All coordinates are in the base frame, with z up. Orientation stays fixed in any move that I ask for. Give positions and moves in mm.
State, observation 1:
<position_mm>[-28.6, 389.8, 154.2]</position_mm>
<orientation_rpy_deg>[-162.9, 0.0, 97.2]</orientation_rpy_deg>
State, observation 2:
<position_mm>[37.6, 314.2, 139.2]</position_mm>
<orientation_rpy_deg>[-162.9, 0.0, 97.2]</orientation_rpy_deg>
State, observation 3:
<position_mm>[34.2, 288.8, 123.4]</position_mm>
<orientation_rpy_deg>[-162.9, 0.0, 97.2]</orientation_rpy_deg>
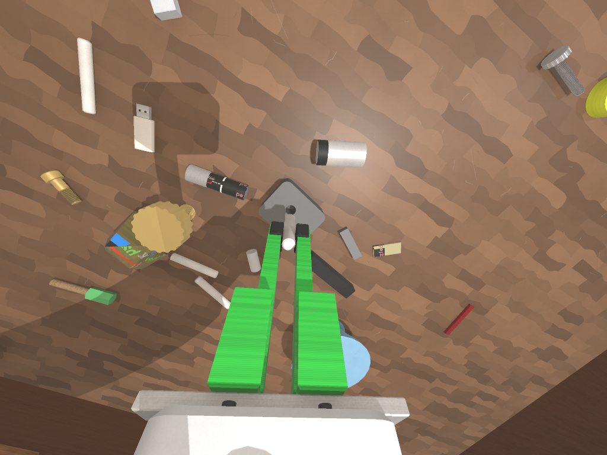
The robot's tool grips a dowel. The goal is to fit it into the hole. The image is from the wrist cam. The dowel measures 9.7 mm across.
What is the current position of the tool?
[34.2, 288.8, 123.4]

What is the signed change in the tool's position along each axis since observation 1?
[62.8, -101.0, -30.8]

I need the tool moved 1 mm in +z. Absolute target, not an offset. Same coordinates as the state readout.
[34.2, 288.8, 124.4]
